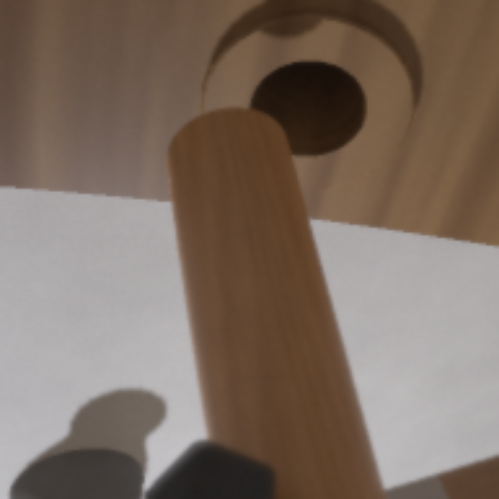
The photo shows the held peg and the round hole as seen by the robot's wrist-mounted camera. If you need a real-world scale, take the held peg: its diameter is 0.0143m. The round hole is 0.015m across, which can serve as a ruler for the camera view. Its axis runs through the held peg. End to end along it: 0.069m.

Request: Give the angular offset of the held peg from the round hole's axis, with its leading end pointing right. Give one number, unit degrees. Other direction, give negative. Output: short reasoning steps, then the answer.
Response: Leading end at [227, 154]
30 mm back along its center line: [273, 371]
If it were straight, that would be at [215, 355]
The difference has a component of 56.1 px right
At about 10.85 px/mm, that's 56.1 / 10.85 = 5.2 mm
Its tail end leans asin(5.2 / 30) = 10° that way, so its leading end points left
Answer: -10

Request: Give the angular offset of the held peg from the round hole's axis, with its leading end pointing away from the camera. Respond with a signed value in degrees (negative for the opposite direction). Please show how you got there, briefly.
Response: If it were straight, the held peg would be seen about 37° from end-on
It's seen about 43° from end-on
Its tail end leans 43 - 37 = 6° away from the camera, so its leading end points toward the camera
Answer: -6

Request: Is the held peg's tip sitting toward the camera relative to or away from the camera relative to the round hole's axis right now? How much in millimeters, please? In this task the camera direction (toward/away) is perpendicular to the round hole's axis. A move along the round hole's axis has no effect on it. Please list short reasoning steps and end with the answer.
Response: Leading end at [227, 154], round hole at [308, 110]
Gap along the axis ≈ 11.4 mm
Pushed straight in, it lands at [231, 102]
Its miss has a component of 8.5 px toward the camera
Scale that way ≈ 6.49 px/mm
Offset = 8.5 / 6.49 = 1.3 mm
Answer: Toward, 1.3 mm

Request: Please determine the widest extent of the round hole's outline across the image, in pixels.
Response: 117 px

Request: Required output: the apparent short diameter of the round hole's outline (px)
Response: 96 px

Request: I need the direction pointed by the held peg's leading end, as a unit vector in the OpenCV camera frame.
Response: [-0.24, -0.86, 0.46]

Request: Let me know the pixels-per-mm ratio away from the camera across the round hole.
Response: 6.4
